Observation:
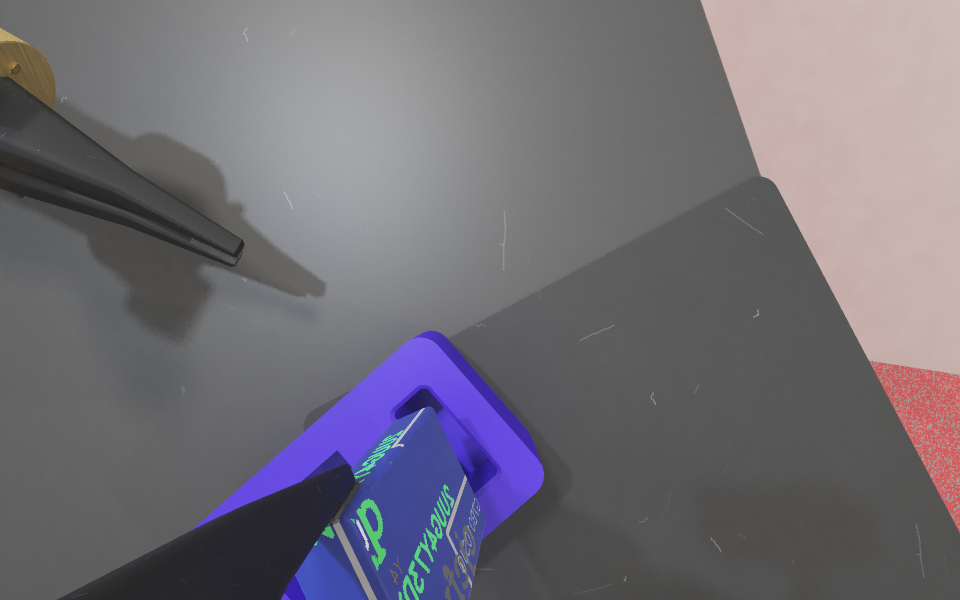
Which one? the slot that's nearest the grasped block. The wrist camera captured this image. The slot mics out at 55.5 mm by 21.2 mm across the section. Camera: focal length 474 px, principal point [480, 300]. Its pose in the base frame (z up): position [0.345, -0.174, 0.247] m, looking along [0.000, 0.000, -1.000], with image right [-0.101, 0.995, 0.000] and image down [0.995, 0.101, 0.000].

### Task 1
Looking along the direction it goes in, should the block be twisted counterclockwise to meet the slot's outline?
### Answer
Yes.

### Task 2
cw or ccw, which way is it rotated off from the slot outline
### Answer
cw

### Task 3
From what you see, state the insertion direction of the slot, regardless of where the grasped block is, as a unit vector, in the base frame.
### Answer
[0.00, 0.00, -1.00]

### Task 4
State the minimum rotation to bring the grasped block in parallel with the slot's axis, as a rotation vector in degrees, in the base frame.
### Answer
[-7, -5, 0]

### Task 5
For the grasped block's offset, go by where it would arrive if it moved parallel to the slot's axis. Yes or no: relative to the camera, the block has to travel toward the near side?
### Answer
Yes

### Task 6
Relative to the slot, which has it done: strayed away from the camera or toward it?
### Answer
away

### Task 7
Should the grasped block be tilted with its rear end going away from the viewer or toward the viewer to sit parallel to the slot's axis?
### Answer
Toward

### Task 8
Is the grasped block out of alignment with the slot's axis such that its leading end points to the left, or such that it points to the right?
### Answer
Right

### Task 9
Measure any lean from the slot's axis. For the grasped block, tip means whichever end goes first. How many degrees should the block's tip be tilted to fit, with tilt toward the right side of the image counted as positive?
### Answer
-6°

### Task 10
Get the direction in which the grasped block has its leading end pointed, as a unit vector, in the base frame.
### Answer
[-0.10, 0.11, -0.99]

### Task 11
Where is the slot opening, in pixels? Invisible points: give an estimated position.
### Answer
[445, 444]

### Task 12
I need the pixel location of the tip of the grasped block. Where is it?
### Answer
[438, 471]

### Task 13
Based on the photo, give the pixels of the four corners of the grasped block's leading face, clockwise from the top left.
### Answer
[391, 423], [431, 405], [486, 520], [446, 536]

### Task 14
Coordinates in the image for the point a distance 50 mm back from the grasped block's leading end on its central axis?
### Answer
[405, 542]

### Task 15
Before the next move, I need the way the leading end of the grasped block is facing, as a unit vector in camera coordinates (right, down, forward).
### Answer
[0.12, -0.08, 0.99]

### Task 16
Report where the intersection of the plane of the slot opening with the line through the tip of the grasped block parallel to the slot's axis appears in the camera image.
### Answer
[444, 448]

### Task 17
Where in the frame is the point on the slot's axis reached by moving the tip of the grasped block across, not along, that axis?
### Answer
[440, 466]
